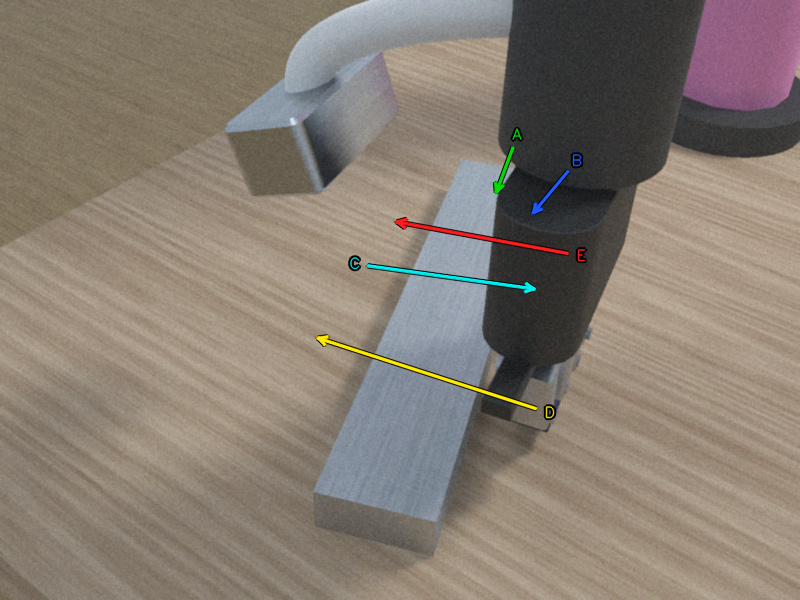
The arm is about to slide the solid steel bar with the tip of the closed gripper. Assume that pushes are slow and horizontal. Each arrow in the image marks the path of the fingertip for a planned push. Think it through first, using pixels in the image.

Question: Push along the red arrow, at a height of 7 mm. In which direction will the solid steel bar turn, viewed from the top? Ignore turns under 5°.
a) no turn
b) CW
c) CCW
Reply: Center of mass: [450, 316]
Path: [567, 253] to [397, 222]
Looking along the push, its line passes 57 mm right of the center of mass.
Pushing on the right turns it counterclockwise.
Answer: c
